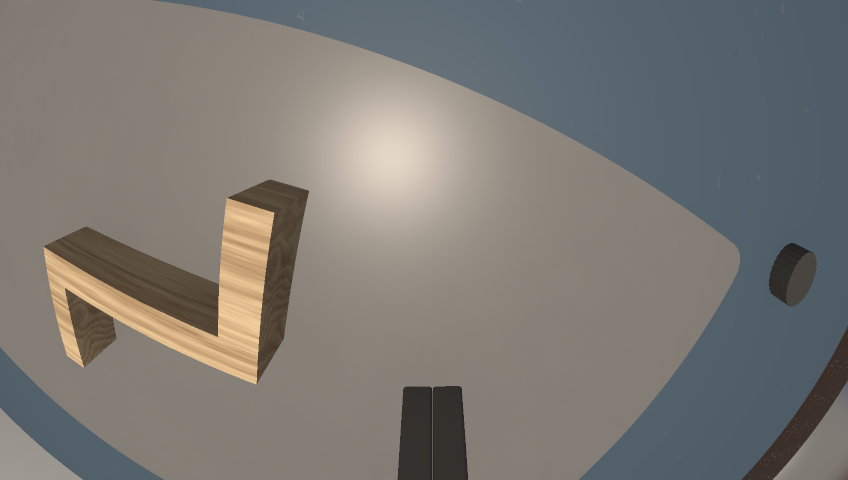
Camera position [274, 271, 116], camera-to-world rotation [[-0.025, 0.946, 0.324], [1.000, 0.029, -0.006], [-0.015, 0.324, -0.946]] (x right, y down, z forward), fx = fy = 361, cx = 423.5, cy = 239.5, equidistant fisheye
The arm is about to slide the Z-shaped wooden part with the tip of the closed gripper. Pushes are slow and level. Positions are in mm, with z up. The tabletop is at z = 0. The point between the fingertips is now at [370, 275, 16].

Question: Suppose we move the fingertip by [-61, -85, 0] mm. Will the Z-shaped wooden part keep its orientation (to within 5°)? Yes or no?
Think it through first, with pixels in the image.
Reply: The push goes from [432, 396] to [192, 235].
In the image, it goes mostly left.
The center of mass is at [148, 293].
The push's line passes above the center of mass.
Pushing left, above the center of mass, turns it counterclockwise.
Answer: No

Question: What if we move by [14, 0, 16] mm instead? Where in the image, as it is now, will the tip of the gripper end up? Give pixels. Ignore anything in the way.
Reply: [431, 451]

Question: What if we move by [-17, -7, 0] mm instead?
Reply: [415, 360]
